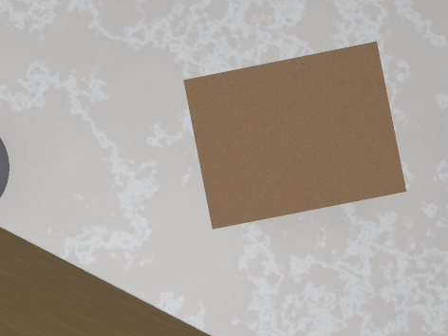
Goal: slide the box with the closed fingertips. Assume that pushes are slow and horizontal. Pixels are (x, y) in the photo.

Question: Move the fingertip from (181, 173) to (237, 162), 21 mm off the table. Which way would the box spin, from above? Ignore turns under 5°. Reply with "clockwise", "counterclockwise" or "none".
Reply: none

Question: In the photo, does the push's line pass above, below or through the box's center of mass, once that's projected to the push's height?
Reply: Through it

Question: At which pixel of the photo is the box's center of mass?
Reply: (294, 146)

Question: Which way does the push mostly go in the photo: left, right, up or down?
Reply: right
